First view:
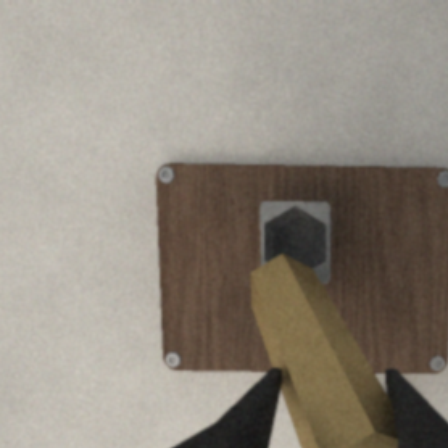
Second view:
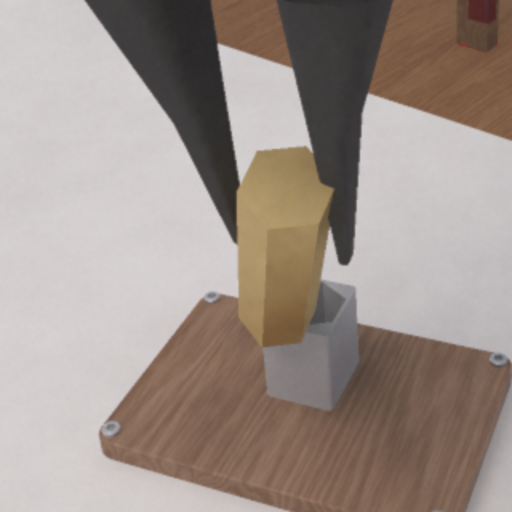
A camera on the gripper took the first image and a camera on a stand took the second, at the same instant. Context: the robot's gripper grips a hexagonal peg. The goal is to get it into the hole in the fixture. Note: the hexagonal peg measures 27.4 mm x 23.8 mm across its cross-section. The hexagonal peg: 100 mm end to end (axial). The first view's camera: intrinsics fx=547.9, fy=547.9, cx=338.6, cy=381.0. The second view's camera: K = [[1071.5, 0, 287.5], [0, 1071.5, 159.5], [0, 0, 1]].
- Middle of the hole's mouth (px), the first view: (295, 242)
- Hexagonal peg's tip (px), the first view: (282, 287)
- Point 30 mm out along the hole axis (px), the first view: (288, 234)
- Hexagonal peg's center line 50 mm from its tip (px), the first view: (315, 360)
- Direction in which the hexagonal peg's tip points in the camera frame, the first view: [-0.29, -0.59, 0.76]
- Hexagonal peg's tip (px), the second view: (277, 312)
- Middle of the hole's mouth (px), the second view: (308, 303)
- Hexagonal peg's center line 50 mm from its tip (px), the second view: (281, 258)
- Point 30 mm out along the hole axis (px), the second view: (304, 236)
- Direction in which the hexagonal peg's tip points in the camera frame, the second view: [-0.04, 0.47, 0.88]
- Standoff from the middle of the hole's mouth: 8 mm
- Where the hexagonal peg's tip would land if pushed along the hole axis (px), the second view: (278, 330)
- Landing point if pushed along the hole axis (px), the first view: (284, 287)
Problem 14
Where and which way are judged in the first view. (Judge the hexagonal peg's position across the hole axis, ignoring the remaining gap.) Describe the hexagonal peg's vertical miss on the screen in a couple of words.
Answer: Too far down
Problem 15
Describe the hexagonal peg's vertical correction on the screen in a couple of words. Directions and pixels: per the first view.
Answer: Move it up
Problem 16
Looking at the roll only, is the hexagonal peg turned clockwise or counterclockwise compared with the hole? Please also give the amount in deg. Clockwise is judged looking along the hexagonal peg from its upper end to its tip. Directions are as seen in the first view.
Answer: Counterclockwise, 0.4°
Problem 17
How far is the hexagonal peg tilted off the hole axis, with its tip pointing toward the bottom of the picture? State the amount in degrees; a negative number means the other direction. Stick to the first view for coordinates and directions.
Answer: -26.9
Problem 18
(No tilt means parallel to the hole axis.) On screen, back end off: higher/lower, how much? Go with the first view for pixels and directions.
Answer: Lower, 26.9°
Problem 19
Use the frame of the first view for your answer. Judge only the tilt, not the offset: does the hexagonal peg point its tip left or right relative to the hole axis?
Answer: Left
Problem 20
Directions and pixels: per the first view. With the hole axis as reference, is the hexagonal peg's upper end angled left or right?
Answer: Right
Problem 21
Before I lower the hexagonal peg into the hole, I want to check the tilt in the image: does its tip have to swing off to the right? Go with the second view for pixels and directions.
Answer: Yes
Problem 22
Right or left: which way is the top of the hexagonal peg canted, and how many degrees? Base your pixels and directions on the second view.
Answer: Right, 3.9 degrees
